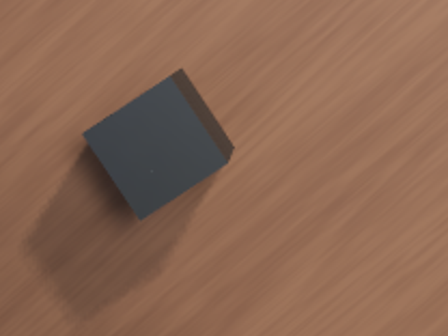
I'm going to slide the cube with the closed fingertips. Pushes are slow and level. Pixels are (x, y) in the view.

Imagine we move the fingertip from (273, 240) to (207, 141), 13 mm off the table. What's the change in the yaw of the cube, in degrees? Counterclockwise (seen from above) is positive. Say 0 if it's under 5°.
48

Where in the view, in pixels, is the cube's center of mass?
(162, 140)

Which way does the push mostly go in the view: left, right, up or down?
up
